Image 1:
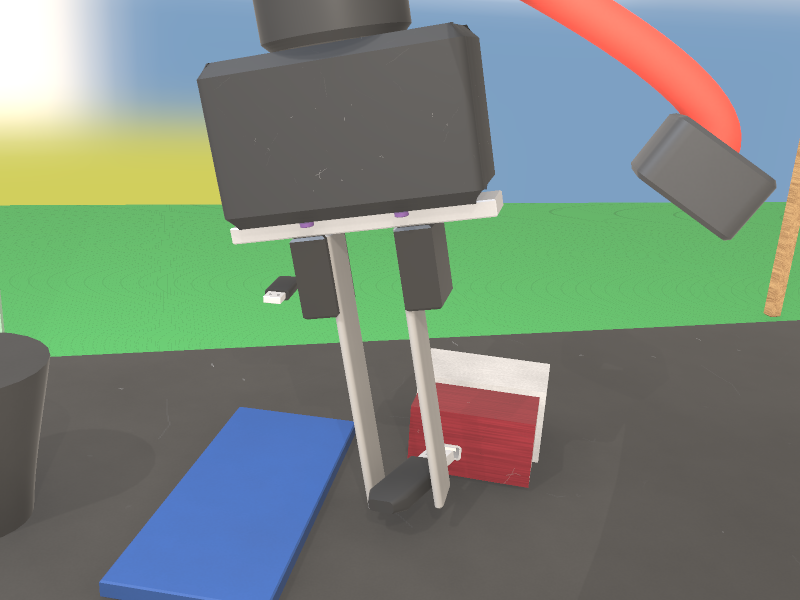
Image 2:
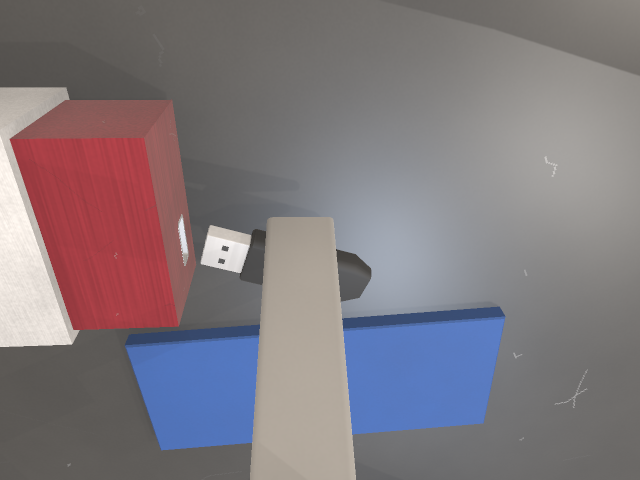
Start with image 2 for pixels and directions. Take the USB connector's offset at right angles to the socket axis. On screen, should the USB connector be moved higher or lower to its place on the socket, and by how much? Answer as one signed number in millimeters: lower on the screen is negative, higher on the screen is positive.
+1.3 mm

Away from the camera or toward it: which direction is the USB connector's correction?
Away from the camera.

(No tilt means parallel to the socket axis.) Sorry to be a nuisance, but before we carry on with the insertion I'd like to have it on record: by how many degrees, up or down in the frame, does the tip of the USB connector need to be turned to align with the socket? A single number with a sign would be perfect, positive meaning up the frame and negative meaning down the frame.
-15°

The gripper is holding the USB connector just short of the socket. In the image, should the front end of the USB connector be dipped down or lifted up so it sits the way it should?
down

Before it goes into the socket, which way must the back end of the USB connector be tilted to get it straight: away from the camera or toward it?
The back end must be tilted 9° toward the camera.

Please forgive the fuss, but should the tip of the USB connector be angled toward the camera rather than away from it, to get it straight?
No

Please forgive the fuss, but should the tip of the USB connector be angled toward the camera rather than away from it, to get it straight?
No
